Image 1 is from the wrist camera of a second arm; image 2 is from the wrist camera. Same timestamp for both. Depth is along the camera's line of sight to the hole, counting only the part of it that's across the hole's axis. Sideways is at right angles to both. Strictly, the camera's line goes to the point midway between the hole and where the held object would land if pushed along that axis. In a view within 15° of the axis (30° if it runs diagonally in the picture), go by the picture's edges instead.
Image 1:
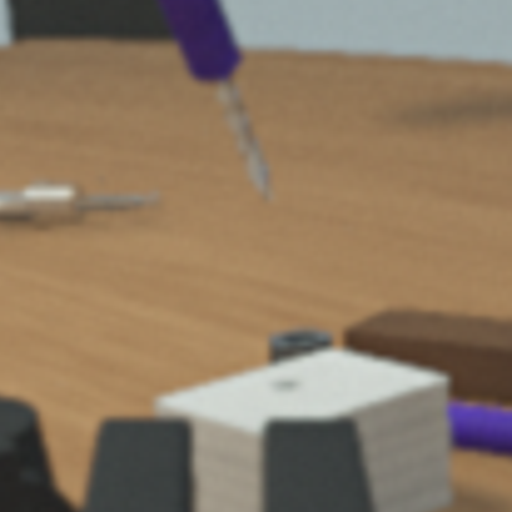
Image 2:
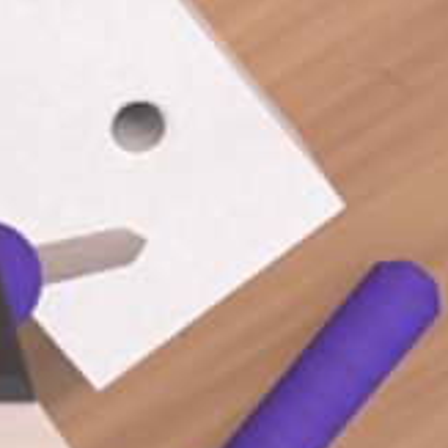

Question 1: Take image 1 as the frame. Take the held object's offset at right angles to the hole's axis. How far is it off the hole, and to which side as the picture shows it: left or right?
0.8 mm to the left
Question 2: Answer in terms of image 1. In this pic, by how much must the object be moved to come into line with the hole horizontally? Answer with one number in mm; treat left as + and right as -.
-0.8 mm
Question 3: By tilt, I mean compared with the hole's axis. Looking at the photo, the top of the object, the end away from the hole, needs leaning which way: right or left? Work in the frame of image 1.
right
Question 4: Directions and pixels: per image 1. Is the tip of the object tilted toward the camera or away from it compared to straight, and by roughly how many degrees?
Away from the camera, 33°
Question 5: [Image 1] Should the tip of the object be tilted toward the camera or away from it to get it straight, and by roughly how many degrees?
Toward the camera, 33°
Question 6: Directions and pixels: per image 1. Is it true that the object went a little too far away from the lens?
No
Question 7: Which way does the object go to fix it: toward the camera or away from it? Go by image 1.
Away from the camera, 4.0 mm.
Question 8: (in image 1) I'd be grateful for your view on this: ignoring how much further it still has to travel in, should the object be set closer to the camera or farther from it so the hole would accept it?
farther
